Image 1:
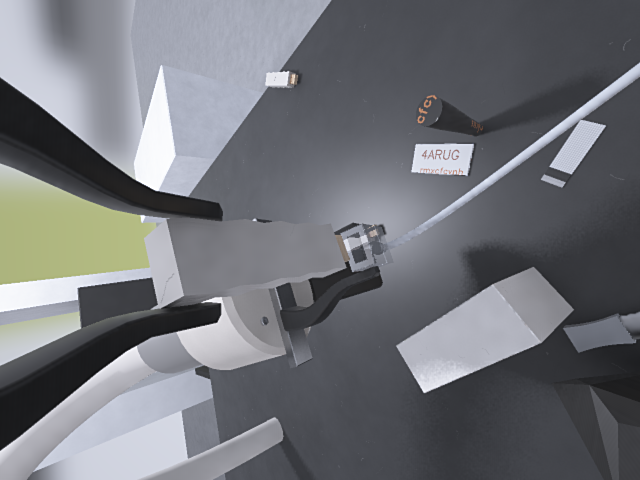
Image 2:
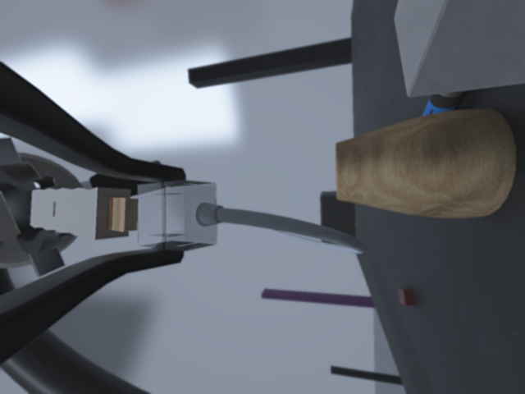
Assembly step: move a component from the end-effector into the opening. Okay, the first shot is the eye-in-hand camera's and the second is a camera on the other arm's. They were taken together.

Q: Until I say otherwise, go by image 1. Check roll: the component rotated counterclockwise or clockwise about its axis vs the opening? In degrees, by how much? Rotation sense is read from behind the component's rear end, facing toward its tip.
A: 1° counterclockwise
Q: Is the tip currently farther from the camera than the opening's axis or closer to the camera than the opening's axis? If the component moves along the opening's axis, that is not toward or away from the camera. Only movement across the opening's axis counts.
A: farther
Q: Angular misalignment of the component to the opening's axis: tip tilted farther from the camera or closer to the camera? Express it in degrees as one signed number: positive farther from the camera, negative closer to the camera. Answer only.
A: 0
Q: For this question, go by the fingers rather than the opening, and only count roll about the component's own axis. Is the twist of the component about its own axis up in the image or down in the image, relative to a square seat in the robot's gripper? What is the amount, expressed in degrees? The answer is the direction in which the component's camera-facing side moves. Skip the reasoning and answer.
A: 19° up
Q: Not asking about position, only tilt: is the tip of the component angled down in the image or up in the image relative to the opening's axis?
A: up
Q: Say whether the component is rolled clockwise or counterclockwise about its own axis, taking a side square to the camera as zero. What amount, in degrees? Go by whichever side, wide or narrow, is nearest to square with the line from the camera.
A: 17° counterclockwise
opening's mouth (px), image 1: (356, 247)
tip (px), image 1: (341, 249)
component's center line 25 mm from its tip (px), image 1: (307, 252)
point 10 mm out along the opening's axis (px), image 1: (346, 247)
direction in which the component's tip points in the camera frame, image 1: [0.57, -0.02, 0.82]
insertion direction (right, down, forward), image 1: [0.58, 0.03, 0.82]
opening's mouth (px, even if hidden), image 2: (155, 214)
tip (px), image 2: (131, 214)
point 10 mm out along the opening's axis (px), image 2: (138, 214)
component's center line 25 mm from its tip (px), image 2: (96, 211)
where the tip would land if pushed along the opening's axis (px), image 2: (149, 214)
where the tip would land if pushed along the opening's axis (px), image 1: (352, 249)
